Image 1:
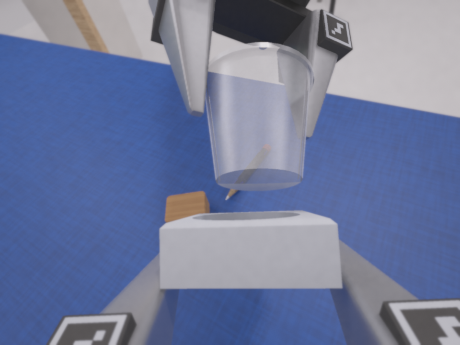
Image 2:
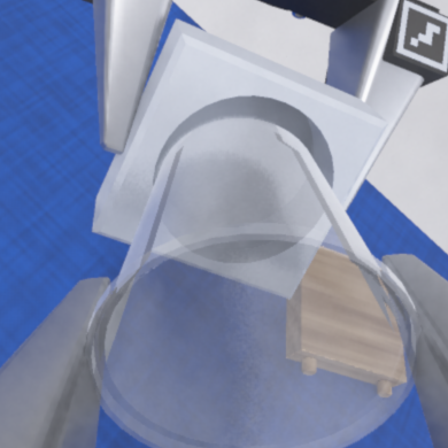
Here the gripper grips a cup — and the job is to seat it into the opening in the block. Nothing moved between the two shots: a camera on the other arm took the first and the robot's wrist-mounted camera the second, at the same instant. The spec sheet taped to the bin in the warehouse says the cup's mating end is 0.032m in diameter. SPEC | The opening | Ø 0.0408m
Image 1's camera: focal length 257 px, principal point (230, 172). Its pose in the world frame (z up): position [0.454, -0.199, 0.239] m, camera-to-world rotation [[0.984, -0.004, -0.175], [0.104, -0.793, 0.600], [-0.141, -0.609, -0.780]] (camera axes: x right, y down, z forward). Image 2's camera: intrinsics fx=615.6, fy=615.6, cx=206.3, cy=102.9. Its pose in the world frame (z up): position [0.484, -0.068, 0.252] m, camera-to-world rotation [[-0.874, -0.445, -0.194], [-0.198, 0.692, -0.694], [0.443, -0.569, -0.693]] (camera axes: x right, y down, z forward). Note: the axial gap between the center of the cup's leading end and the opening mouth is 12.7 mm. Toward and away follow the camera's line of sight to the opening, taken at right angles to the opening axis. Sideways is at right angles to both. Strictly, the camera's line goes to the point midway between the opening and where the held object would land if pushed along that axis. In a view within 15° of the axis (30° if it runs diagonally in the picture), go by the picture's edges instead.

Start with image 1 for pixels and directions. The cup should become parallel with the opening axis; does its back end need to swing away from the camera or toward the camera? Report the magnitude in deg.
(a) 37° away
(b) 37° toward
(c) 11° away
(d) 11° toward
d
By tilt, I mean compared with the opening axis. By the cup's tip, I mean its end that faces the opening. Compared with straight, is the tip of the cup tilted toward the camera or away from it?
The tip is tilted 11° toward the camera.
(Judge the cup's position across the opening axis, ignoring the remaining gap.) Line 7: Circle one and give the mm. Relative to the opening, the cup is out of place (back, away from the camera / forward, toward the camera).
Forward, toward the camera, 3 mm
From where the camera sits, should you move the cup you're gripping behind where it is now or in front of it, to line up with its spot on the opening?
Behind
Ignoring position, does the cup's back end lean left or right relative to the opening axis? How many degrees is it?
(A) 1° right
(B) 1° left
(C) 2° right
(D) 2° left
C
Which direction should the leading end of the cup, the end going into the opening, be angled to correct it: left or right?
right
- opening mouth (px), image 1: (245, 215)
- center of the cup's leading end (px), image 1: (258, 181)
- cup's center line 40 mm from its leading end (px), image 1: (256, 89)
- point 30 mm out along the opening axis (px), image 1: (242, 138)
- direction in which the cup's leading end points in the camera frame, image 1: [-0.01, 0.96, -0.29]
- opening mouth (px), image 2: (244, 183)
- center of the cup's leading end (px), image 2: (237, 187)
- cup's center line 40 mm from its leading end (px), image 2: (252, 352)
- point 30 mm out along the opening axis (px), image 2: (273, 255)
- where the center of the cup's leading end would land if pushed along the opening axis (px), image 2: (228, 162)
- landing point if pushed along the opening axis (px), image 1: (260, 215)
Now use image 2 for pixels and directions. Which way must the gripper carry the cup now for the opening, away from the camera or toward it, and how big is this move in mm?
Away from the camera, 6 mm.
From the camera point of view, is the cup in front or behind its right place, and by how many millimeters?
In front, 6 mm
